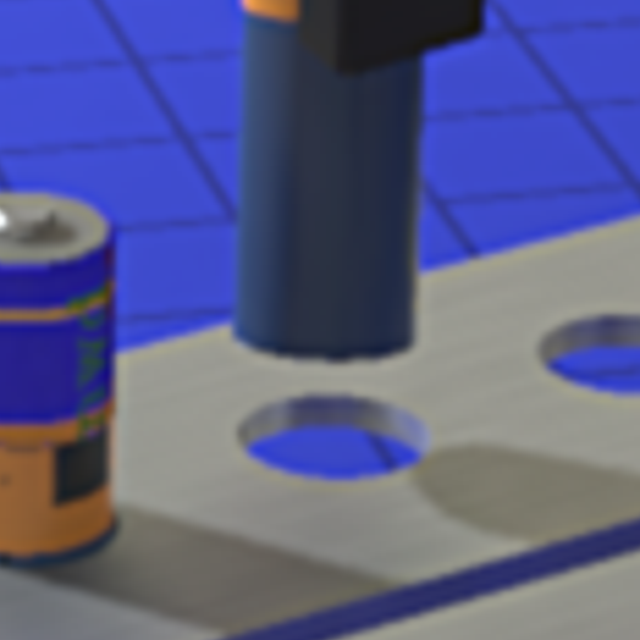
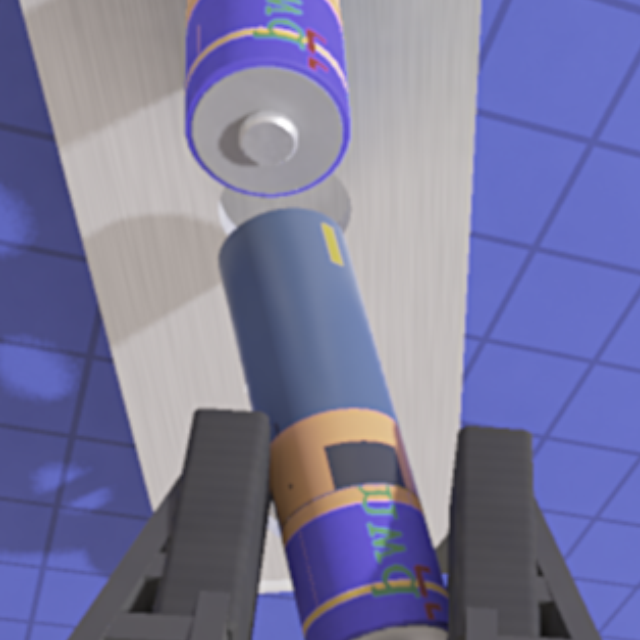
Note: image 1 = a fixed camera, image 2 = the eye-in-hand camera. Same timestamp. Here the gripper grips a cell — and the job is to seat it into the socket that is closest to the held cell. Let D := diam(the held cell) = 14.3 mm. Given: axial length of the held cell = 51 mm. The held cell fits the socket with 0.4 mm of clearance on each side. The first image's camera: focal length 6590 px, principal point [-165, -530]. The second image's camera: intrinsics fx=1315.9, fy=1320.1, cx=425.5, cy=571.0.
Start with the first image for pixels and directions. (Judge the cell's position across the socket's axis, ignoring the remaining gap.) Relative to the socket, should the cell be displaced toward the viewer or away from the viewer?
Away from the viewer

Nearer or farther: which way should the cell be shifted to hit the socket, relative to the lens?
Farther

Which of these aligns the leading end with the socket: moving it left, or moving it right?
right

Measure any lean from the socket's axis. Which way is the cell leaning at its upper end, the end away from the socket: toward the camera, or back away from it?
Back away from it

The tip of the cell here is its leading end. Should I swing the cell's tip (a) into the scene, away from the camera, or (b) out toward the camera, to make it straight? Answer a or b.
a
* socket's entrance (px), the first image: [334, 436]
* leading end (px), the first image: [324, 343]
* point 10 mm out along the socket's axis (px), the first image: [336, 319]
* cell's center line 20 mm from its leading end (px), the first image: [332, 89]
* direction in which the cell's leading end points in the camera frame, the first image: [-0.02, 0.99, 0.10]
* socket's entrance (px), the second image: [285, 211]
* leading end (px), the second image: [281, 252]
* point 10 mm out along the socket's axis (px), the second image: [288, 271]
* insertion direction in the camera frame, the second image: [-0.09, -0.82, 0.56]
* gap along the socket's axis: 8.5 mm
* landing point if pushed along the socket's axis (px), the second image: [279, 200]
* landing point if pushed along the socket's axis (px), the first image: [321, 443]

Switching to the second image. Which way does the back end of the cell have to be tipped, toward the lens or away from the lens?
Toward the lens

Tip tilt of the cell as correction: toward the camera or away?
As correction, the tip should be tilted 7° away from the camera.
